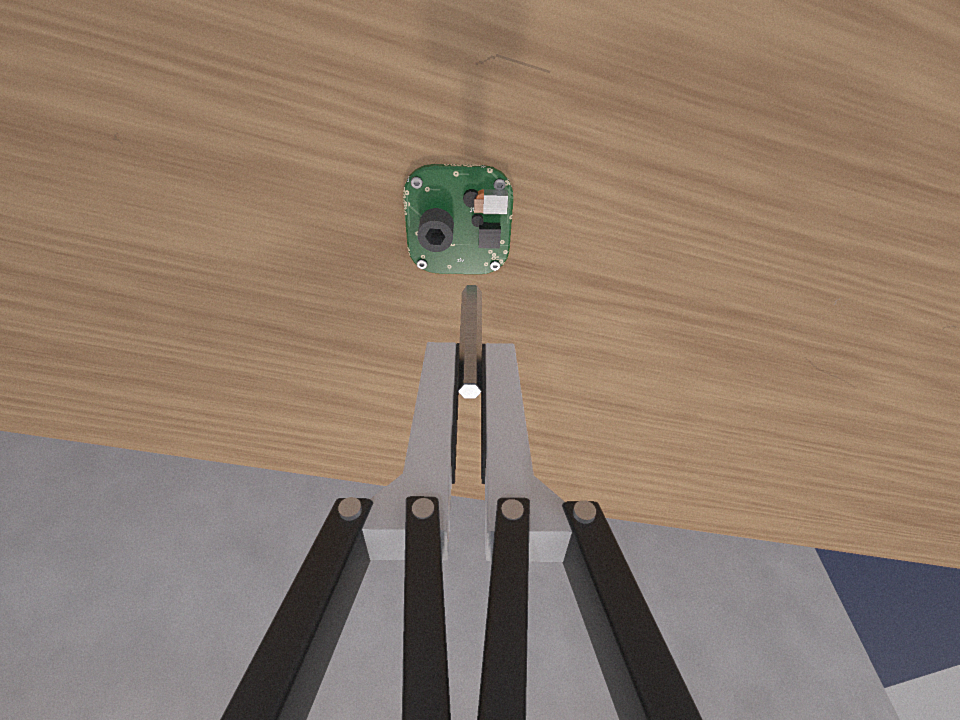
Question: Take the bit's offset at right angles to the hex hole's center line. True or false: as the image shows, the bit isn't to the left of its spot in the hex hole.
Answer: True
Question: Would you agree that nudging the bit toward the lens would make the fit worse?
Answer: No
